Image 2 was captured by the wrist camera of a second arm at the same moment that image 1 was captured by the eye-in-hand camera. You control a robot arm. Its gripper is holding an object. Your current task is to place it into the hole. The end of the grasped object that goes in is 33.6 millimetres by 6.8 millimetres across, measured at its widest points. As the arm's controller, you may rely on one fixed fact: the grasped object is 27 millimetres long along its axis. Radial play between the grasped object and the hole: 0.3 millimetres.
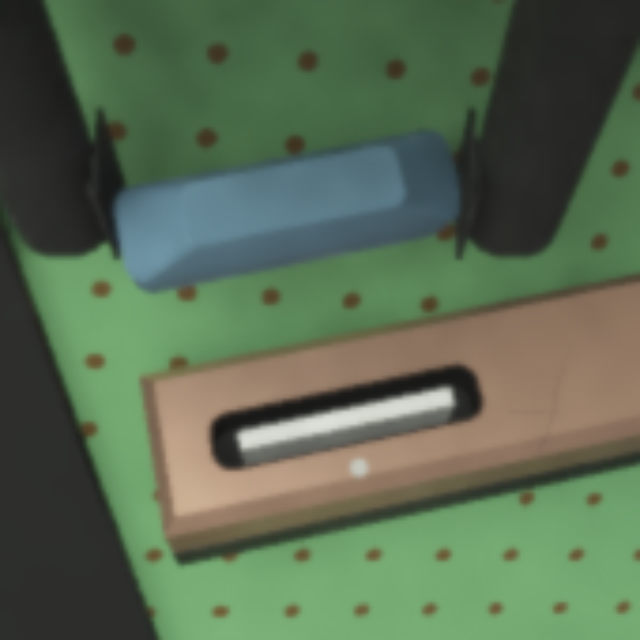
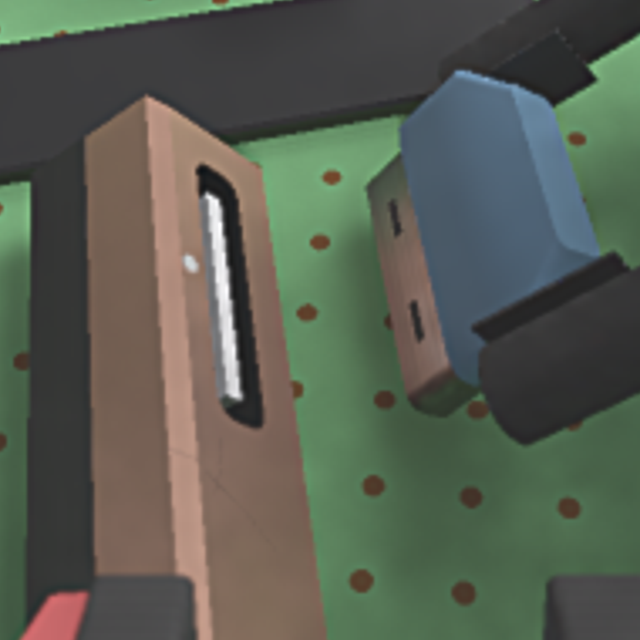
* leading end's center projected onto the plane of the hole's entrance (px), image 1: [282, 264]
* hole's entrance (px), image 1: [346, 416]
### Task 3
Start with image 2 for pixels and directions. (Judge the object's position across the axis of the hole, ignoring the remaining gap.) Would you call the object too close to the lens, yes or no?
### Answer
No
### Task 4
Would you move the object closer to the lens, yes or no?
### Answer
Yes
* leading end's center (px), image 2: [405, 293]
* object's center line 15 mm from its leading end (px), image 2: [485, 226]
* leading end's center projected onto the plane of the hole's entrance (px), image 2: [341, 328]
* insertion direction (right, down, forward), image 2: [-0.79, 0.48, 0.38]
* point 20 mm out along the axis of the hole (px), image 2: [371, 202]
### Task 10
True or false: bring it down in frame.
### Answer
False
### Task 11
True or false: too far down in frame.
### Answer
True
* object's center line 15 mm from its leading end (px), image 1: [287, 213]
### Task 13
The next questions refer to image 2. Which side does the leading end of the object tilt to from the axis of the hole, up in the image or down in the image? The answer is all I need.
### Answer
down
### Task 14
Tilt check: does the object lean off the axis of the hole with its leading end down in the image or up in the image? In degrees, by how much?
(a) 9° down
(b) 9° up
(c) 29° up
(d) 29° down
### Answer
a
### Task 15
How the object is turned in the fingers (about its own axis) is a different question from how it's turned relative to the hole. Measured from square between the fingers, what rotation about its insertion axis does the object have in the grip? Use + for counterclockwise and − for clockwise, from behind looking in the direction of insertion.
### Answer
12°
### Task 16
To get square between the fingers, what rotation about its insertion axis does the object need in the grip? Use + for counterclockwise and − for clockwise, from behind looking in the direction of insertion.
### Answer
-12°
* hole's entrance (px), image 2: [228, 287]
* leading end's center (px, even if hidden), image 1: [280, 233]
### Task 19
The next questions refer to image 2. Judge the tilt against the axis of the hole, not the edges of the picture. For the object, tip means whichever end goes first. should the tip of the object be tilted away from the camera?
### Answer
no
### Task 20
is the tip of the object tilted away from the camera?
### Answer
yes
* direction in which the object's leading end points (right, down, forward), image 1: [-0.08, 0.19, 0.98]
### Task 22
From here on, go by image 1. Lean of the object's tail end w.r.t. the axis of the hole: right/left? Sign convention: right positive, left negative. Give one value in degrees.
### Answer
+4
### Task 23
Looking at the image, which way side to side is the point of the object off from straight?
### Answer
Left
